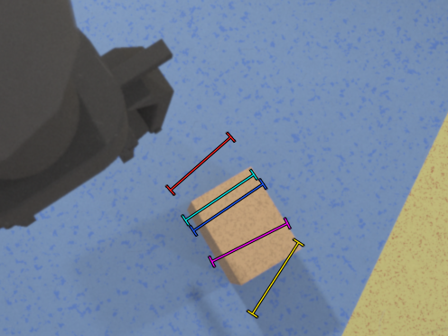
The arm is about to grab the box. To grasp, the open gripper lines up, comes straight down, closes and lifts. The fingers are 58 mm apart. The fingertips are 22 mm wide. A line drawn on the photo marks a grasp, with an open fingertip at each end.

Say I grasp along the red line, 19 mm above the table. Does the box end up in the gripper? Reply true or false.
false
